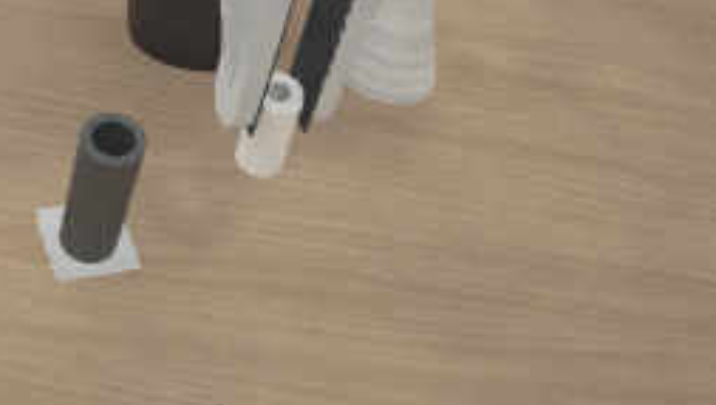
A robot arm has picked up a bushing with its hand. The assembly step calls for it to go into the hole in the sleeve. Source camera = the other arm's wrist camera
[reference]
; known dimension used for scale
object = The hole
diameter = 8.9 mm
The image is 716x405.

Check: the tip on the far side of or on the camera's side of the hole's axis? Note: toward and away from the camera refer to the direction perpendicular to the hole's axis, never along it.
camera's side

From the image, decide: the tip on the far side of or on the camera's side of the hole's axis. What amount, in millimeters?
5.2 mm to the camera's side

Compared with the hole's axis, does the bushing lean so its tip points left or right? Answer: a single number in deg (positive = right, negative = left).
+5

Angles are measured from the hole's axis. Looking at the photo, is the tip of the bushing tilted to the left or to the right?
To the right.

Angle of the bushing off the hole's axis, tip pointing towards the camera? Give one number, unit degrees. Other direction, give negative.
-5
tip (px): (259, 156)
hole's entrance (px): (113, 138)
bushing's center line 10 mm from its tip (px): (269, 123)
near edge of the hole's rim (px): (106, 155)
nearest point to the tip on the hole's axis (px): (126, 87)
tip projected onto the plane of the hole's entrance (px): (238, 204)
